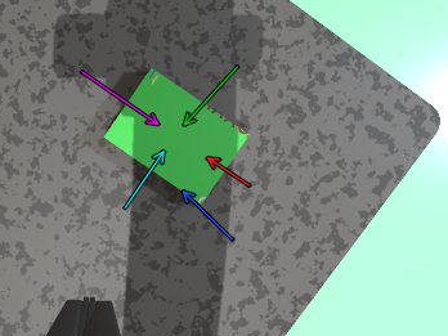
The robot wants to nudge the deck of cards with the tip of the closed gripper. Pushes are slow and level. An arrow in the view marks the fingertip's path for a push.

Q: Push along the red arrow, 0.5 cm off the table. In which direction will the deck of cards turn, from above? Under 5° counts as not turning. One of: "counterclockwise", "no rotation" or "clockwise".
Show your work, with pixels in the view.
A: The push goes from (249, 185) to (208, 158).
In the view, it goes mostly left.
The center of mass is at (175, 135).
The push's line passes through the center of mass.
Pushing left, through the center of mass, slides it with almost no turn.
Answer: no rotation
